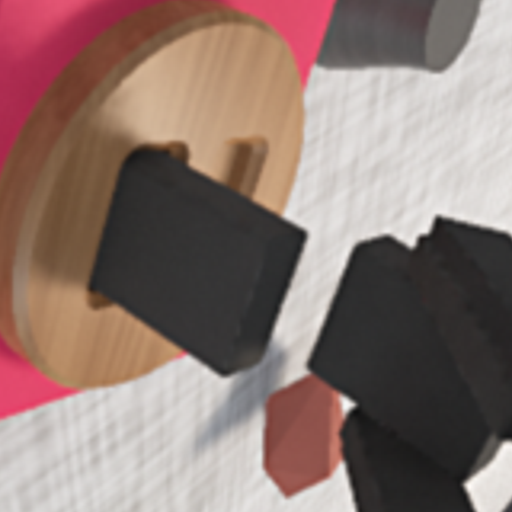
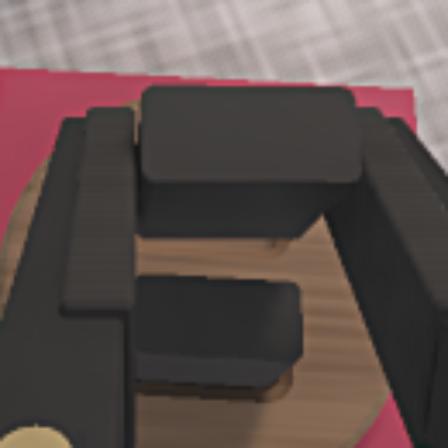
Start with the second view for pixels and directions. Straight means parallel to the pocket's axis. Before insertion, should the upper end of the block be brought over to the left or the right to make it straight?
left
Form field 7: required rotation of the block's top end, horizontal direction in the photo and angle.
Left, 2.5°
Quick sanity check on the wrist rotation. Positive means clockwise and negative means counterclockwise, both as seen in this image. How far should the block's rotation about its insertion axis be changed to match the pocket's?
3.3°
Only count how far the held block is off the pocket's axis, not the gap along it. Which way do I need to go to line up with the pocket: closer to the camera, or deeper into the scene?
Deeper into the scene.
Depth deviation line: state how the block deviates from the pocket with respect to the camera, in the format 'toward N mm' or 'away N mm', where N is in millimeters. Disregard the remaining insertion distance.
toward 7.8 mm
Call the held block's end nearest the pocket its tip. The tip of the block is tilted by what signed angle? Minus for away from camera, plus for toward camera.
-3.5°
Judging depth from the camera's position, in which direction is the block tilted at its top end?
Toward the camera's position
